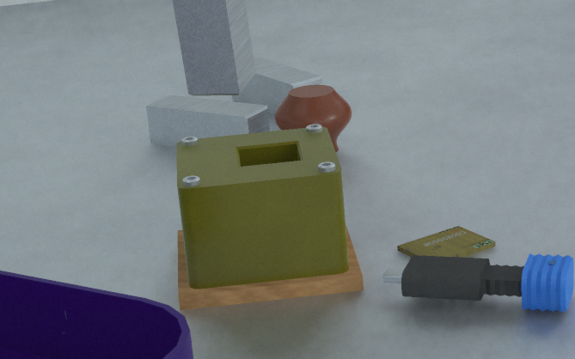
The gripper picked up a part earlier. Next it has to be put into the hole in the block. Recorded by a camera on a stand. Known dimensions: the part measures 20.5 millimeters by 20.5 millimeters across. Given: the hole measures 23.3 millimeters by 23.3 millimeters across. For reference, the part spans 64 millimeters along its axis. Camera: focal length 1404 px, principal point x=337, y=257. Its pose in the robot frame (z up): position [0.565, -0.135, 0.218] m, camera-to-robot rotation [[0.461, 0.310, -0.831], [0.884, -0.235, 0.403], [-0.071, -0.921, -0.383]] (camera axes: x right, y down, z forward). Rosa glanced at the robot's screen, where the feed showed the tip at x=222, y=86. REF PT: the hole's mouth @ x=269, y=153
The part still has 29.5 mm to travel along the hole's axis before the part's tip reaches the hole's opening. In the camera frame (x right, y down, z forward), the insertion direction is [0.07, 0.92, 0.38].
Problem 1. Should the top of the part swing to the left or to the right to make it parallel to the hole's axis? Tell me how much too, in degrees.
right, 2.8°
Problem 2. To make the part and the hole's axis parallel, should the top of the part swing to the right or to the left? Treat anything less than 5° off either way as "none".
none
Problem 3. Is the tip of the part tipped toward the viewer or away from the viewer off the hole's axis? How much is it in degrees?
away, 5.3°
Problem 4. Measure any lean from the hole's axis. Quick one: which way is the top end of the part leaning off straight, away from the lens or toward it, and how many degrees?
Toward the lens, 5.3°
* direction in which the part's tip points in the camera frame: [0.11, 0.88, 0.47]
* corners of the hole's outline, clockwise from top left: x=238, y=147, x=296, y=141, x=301, y=159, x=240, y=165
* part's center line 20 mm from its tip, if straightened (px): x=217, y=35
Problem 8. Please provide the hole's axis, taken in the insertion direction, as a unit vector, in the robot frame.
[0.00, 0.00, -1.00]
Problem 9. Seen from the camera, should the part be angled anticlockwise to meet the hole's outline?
Yes
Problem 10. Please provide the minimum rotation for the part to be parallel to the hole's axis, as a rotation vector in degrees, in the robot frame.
[-5, -4, 0]
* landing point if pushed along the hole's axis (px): x=230, y=159
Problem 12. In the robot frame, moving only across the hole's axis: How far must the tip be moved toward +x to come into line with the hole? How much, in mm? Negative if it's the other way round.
3
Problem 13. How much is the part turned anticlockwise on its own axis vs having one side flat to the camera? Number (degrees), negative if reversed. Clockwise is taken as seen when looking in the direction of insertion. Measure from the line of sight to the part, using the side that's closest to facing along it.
-21.5
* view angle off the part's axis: 69.6°
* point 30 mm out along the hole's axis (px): x=262, y=79
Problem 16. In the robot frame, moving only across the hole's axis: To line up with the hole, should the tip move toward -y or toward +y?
+y
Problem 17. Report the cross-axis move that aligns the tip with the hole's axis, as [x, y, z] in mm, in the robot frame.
[2.9, 15.2, 0.0]
